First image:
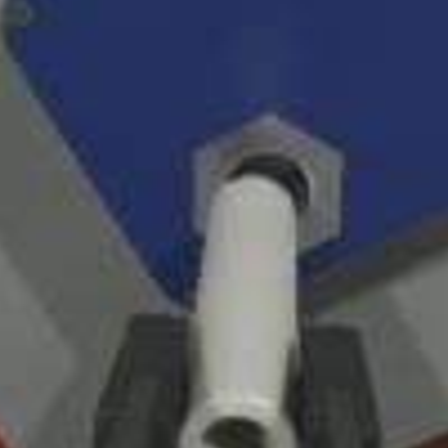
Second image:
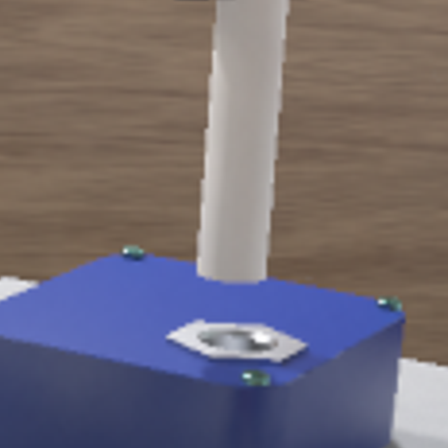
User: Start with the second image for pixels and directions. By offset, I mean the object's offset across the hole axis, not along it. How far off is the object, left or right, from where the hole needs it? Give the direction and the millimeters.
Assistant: 3 mm left
